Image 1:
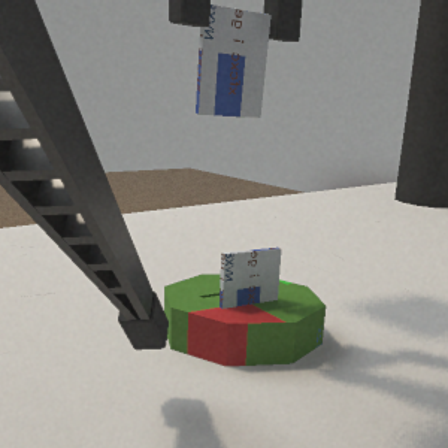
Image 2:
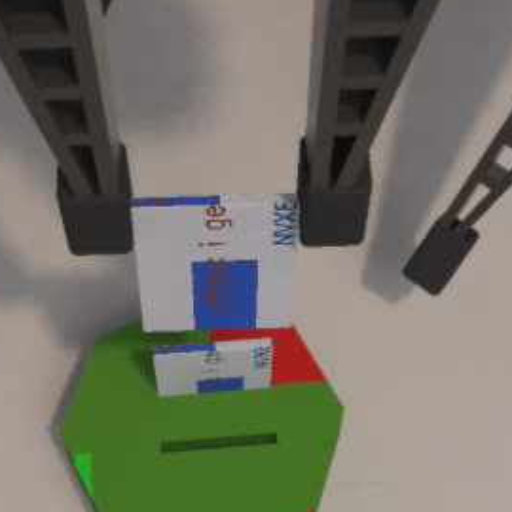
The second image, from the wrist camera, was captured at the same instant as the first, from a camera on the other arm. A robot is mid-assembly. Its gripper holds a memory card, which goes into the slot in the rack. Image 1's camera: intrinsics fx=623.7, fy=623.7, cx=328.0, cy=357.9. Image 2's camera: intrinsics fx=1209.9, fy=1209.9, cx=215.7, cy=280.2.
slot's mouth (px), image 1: (229, 292)
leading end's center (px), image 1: (229, 116)
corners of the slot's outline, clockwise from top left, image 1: (199, 295), (254, 287), (258, 289), (202, 297)
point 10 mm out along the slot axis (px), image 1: (230, 266)
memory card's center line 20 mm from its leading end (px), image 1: (234, 51)
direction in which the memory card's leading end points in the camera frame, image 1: [-0.16, 0.87, 0.47]
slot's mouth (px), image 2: (219, 442)
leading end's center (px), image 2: (217, 324)
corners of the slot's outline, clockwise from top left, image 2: (160, 442), (276, 432), (277, 443), (161, 453)
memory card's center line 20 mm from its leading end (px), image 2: (216, 251)
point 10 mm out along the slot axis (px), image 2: (218, 424)
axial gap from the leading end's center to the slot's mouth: 61.4 mm
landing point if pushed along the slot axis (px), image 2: (222, 461)
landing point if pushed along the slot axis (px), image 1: (222, 289)
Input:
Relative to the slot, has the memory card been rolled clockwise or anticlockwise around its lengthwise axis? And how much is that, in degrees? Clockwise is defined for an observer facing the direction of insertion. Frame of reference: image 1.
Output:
3° clockwise
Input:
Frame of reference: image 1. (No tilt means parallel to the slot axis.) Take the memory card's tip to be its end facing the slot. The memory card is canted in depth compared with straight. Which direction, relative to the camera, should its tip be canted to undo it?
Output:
Toward the camera
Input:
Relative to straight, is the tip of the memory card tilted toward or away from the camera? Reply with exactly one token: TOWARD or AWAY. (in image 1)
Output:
AWAY
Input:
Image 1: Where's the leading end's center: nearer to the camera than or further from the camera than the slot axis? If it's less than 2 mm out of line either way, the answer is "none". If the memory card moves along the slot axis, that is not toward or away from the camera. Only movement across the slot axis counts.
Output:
further
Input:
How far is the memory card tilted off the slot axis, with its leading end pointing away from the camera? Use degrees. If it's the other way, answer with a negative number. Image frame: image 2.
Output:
-6
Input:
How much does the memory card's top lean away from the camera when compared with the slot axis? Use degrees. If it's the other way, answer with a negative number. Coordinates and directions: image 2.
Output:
6
